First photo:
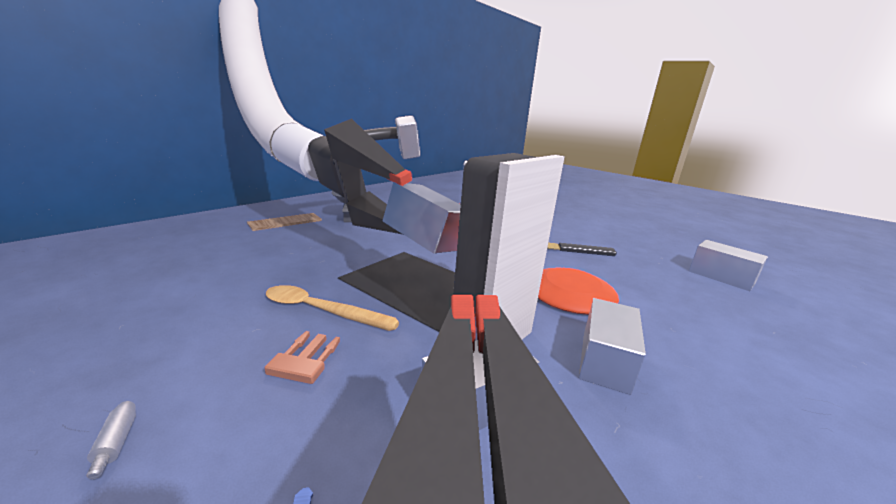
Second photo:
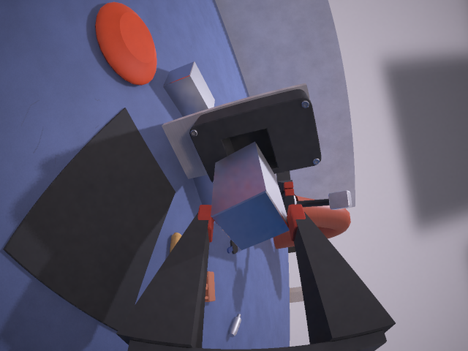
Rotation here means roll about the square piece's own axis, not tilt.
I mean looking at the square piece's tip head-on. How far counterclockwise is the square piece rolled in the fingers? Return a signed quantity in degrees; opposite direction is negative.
-30
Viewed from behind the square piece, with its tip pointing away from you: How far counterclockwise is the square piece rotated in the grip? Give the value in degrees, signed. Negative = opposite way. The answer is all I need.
30
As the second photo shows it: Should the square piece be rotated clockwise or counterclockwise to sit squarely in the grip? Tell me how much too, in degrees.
30 degrees clockwise
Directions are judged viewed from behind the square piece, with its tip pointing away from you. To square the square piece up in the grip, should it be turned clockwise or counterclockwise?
Clockwise
